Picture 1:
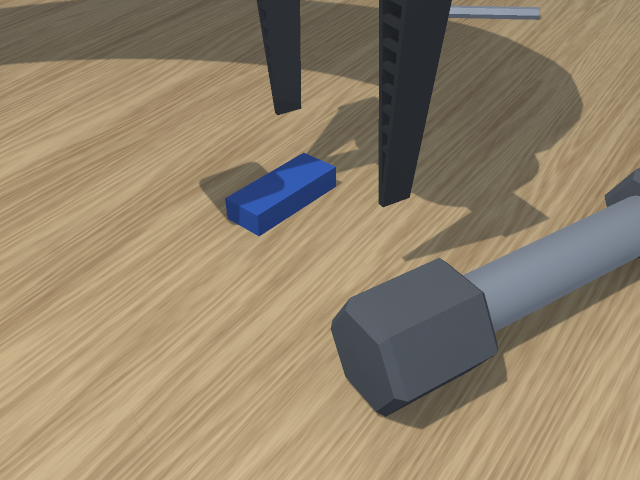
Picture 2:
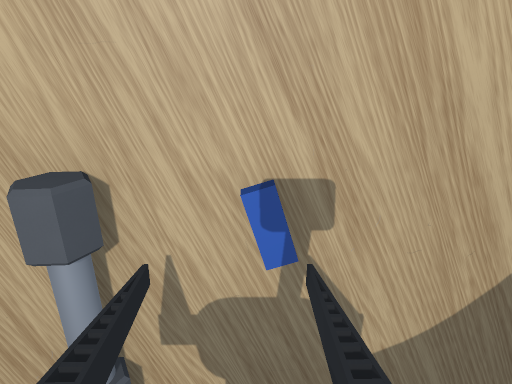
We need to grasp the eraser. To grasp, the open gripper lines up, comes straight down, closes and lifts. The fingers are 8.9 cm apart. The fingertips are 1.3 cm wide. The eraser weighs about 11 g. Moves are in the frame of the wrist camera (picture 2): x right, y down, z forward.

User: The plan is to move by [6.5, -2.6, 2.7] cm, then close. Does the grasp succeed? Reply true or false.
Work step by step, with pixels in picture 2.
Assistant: Open fingertips: [262, 224] and [399, 224]
Their height above the table: 0.5 cm
Way in: a finger hits the eraser at [263, 219].
Answer: false

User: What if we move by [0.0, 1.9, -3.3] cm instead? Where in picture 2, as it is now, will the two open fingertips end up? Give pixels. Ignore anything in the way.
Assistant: [125, 334] and [317, 333]

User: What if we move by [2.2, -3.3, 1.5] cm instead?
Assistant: [192, 213] and [337, 214]

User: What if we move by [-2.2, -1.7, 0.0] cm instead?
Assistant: [109, 243] and [267, 243]

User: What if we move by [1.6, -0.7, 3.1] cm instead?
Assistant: [189, 251] and [323, 251]
